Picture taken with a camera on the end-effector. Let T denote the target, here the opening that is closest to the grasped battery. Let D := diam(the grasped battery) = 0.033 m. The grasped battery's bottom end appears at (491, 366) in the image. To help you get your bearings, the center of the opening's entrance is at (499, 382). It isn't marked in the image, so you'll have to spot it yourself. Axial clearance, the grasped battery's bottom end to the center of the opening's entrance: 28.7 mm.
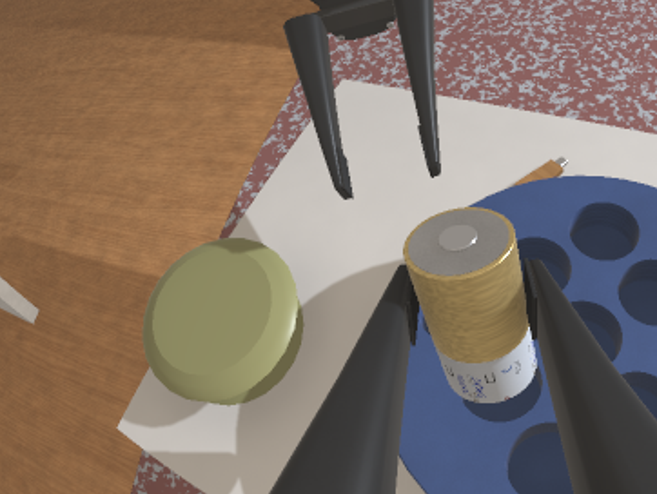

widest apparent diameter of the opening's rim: 85 px
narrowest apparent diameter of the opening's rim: 78 px
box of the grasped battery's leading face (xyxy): [446, 333, 536, 403]
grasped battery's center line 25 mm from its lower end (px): (479, 322)
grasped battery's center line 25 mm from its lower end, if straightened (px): (486, 342)
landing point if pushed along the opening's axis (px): (495, 388)

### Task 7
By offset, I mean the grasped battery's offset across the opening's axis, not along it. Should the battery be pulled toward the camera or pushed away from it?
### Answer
pushed

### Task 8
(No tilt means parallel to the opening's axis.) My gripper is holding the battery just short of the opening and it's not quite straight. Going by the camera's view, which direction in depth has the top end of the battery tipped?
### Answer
Away from the camera

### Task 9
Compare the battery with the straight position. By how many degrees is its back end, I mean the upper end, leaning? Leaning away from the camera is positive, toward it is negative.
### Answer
+18.5°

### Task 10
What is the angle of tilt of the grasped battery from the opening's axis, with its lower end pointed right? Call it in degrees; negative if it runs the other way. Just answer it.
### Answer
2.5

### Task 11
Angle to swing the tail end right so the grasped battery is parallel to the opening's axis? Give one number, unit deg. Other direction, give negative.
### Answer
2.5

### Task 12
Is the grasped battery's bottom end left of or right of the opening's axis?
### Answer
left

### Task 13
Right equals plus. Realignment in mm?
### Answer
2.2 mm
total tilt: 18.6°
